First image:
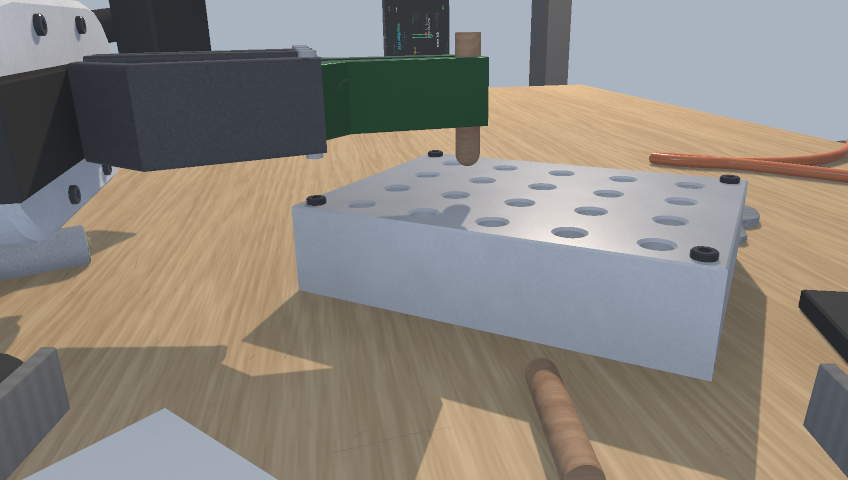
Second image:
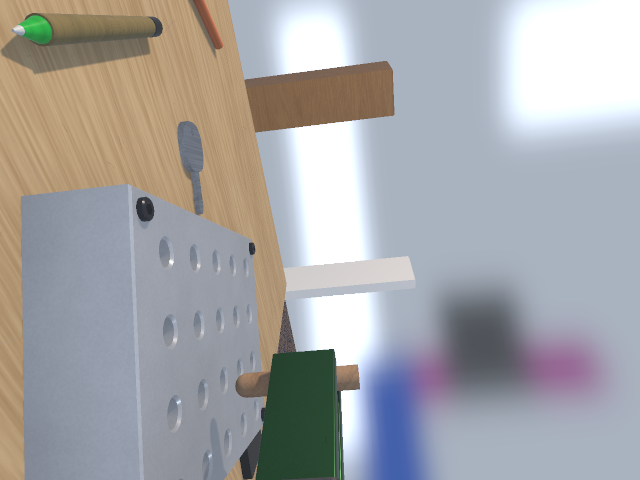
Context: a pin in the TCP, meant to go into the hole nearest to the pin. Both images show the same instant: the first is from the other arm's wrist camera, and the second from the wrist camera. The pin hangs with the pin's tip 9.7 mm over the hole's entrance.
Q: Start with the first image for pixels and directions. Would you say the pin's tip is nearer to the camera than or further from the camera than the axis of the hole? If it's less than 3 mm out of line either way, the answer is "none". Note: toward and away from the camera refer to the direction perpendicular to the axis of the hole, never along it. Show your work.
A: The first image: tip at (467, 165), hole at (455, 194)
The second image: tip at (235, 386), hole at (203, 394)
Let g be the gap along the axis, d the offset away from the first image's camera, and s the offset to the right in the first image
s ≈ 3.8 mm
In the first image it looks 9.2 mm out along the axis: 0.97 g + 0.26 d = 9.2
In the second image it looks -1.8 mm across the axis (down is positive): -0.8 d - 0.6 s = -1.8
Solving: g = 9.6 mm, d = -0.6 mm
Answer: none
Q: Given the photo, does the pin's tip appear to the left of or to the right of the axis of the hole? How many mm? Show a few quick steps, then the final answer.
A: Tip at (467, 165), hole at (455, 194)
Gap along the axis ≈ 9.7 mm
Pushed straight in, it lands at (467, 195)
Its miss has a component of 11.9 px to the right
Scale that way ≈ 3.12 px/mm
Offset = 11.9 / 3.12 = 3.8 mm
Answer: 3.8 mm right
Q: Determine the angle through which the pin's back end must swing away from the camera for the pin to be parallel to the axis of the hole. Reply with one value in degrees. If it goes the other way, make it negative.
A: 0
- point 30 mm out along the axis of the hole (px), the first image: (455, 100)
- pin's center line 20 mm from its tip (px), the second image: (296, 381)
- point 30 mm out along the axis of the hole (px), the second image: (296, 387)
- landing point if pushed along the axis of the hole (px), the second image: (207, 388)
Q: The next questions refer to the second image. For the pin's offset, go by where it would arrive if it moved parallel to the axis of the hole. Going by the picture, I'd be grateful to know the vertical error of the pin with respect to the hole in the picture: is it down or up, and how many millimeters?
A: Up, 1.8 mm
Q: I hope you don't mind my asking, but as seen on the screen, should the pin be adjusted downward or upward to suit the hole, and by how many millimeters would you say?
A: Downward, 1.8 mm
